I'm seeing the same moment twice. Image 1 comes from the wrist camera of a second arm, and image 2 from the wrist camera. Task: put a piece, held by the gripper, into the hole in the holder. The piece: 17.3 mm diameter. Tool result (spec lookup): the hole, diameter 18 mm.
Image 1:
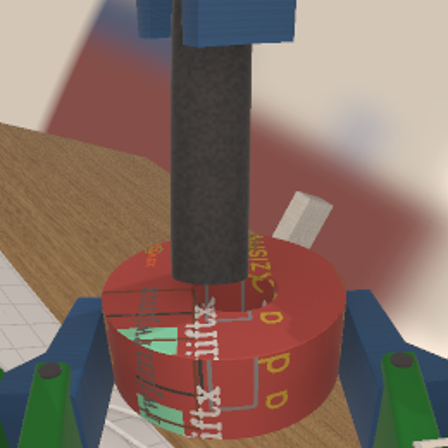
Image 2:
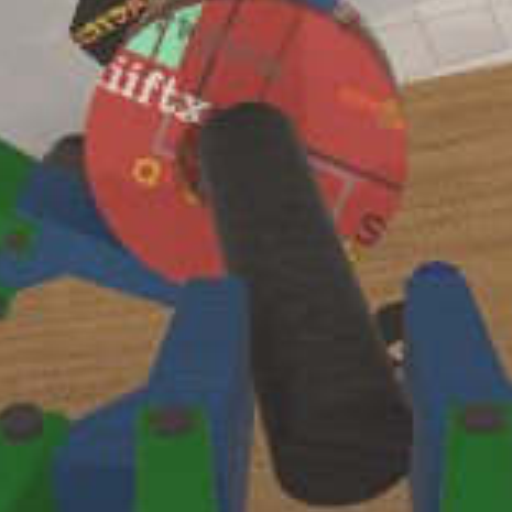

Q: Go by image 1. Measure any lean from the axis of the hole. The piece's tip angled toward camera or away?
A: toward
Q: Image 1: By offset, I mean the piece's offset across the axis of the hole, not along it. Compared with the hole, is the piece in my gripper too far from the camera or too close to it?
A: It's too far from the camera.
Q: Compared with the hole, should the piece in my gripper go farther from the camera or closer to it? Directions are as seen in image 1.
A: It should go closer to the camera.
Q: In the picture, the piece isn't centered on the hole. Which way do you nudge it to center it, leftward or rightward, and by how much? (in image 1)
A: Rightward, 5.5 mm
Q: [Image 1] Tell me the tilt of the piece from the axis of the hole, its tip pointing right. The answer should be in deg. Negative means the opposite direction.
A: -1.8
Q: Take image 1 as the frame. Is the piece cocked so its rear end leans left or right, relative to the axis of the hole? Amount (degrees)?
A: 1.8 degrees right
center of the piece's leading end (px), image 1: (209, 274)
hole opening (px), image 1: (234, 288)
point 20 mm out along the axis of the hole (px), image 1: (233, 205)
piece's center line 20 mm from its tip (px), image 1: (210, 185)
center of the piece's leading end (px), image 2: (248, 147)
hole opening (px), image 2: (227, 164)
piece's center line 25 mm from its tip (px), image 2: (274, 230)
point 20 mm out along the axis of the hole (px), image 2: (217, 215)
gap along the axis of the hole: 2.8 mm
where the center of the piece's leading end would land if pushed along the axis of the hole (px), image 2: (249, 141)
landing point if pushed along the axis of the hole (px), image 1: (210, 285)
